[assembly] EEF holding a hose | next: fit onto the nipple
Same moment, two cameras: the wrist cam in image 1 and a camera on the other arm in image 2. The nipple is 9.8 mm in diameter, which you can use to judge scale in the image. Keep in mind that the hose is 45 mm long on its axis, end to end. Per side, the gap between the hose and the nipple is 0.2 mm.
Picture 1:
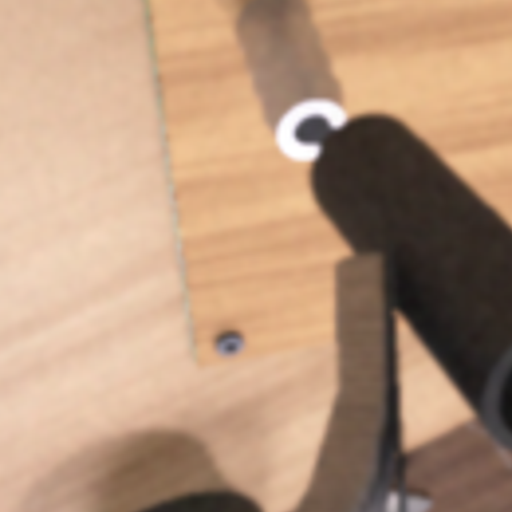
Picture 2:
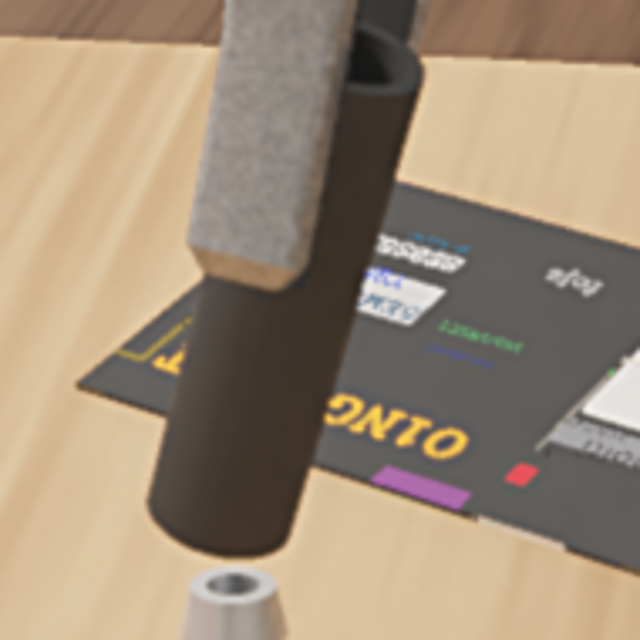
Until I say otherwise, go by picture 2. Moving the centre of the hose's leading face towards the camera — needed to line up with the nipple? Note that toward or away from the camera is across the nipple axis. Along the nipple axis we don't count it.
no
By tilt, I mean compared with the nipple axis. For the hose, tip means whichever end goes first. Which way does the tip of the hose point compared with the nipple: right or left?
Left
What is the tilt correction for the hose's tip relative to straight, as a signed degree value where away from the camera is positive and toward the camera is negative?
-11°
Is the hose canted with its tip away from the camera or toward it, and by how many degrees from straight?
Tip away from the camera, 11°
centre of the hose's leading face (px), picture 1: [365, 169]
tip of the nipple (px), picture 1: [312, 130]
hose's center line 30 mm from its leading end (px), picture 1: [479, 299]
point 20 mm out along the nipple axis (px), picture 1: [358, 254]
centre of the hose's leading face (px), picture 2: [218, 517]
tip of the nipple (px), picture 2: [233, 584]
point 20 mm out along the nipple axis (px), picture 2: [227, 373]
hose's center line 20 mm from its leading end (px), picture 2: [272, 323]
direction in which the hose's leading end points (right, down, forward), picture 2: [-0.29, 0.76, 0.58]
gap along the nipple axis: 8 mm
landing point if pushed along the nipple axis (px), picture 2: [221, 602]
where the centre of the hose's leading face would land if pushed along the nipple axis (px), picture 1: [346, 121]
